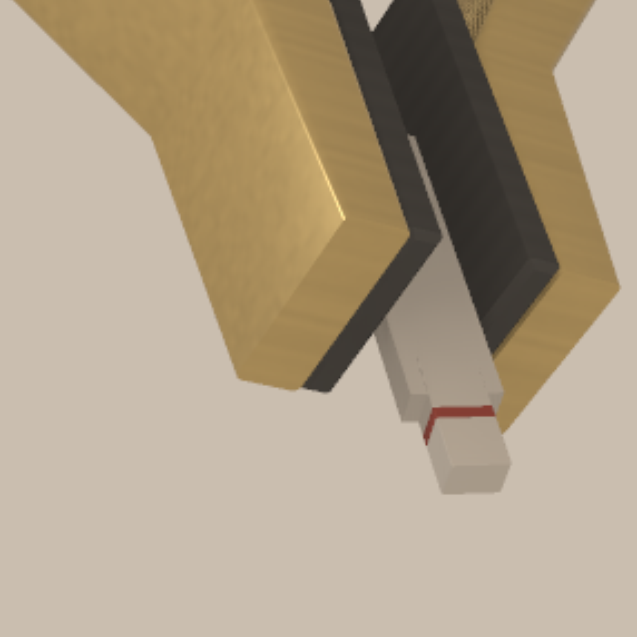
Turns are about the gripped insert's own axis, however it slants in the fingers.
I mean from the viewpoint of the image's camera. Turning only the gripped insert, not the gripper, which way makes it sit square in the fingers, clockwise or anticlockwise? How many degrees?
clockwise, 18 degrees

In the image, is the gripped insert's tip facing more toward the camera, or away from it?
toward
